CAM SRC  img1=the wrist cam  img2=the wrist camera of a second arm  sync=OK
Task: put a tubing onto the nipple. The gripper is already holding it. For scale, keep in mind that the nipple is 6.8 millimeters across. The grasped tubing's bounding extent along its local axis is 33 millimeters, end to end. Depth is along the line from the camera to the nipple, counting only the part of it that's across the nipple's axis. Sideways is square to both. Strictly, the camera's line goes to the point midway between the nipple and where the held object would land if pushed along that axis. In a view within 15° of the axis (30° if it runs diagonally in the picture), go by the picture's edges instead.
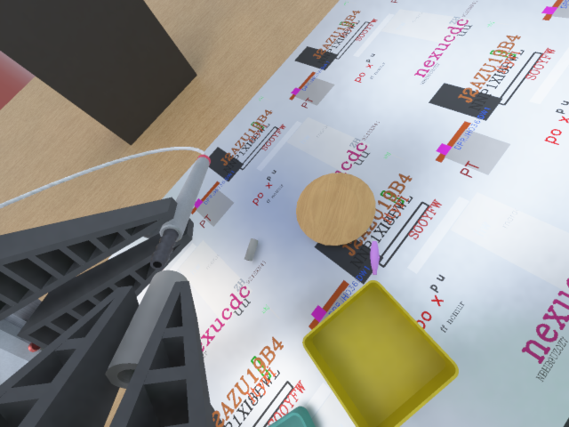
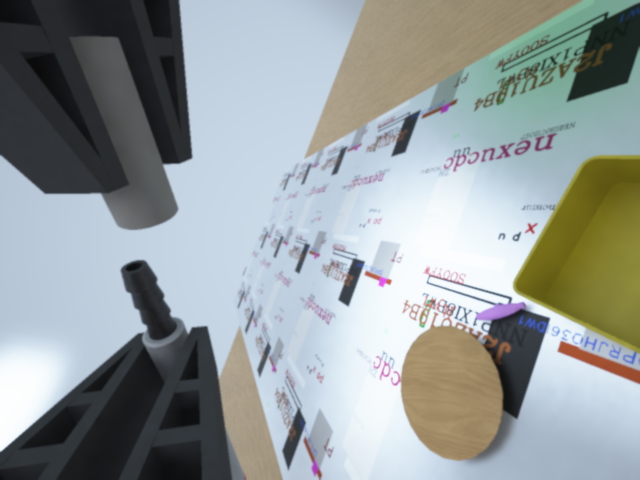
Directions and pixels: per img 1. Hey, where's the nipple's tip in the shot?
(157, 264)
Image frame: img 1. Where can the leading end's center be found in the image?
(170, 282)
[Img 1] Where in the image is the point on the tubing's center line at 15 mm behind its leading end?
(156, 317)
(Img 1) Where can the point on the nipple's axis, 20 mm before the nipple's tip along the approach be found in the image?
(138, 306)
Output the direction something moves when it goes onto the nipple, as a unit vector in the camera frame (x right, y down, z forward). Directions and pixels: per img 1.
[-0.12, -0.51, 0.85]
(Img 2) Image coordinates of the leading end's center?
(148, 215)
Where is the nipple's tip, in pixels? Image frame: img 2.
(134, 266)
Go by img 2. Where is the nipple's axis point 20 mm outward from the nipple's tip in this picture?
(94, 181)
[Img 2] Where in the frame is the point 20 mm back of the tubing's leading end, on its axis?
(109, 122)
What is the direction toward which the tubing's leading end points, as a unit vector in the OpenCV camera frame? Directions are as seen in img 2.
[0.04, 0.83, 0.56]
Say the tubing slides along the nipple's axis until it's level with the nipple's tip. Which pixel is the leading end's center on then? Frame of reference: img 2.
(162, 250)
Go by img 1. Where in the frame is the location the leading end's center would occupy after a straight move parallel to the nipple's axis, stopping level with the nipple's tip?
(176, 265)
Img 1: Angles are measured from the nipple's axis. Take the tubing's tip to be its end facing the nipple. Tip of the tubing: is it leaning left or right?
Right.
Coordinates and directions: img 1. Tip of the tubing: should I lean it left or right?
Left.
